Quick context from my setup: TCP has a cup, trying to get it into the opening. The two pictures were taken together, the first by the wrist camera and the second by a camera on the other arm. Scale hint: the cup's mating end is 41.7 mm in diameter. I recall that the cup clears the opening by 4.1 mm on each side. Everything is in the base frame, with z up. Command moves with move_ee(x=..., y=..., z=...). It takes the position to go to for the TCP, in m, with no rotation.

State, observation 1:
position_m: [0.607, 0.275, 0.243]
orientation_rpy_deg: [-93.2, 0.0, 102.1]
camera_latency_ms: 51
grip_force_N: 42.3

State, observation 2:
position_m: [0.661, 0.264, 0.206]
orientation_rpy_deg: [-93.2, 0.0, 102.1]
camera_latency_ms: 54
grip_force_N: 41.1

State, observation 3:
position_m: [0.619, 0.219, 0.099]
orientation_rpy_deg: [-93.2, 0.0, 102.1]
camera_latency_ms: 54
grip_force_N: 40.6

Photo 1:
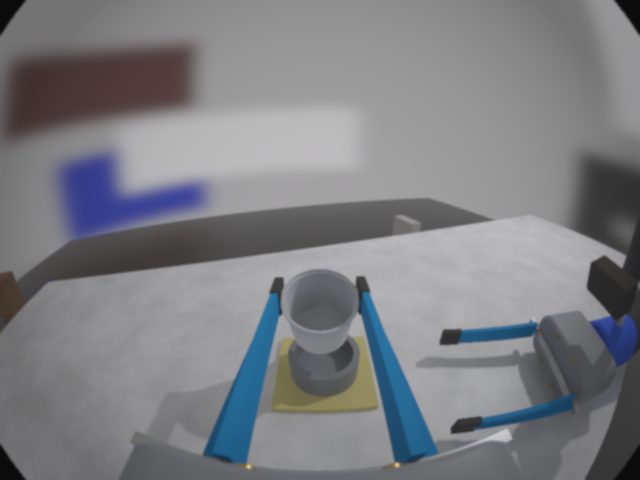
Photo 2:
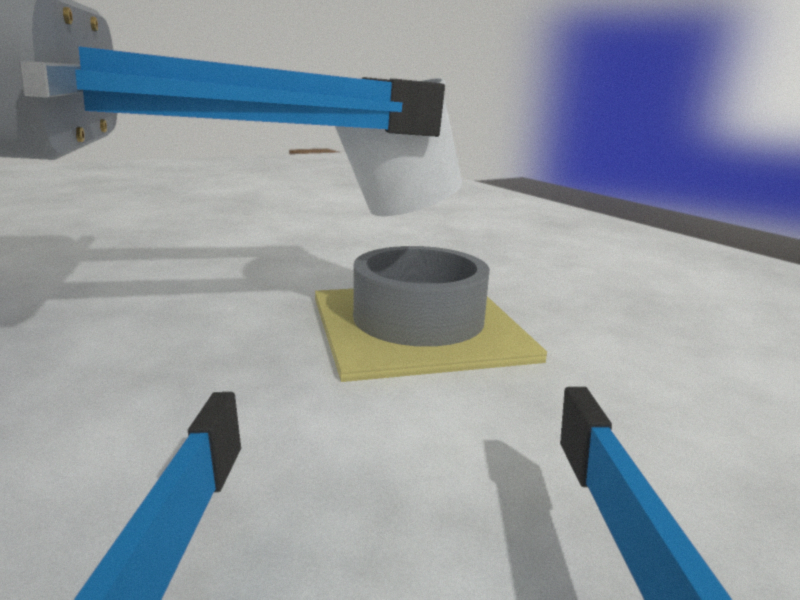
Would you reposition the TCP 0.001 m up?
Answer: move_ee(x=0.619, y=0.219, z=0.100)

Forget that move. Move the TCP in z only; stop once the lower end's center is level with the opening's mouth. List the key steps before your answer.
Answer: Now at [0.619, 0.219, 0.099]
Move by [0.000, 0.000, -0.031]
x: 0.619 + 0.000 = 0.619
y: 0.219 + 0.000 = 0.219
z: 0.099 - 0.031 = 0.068
Final answer: move_ee(x=0.619, y=0.219, z=0.068)
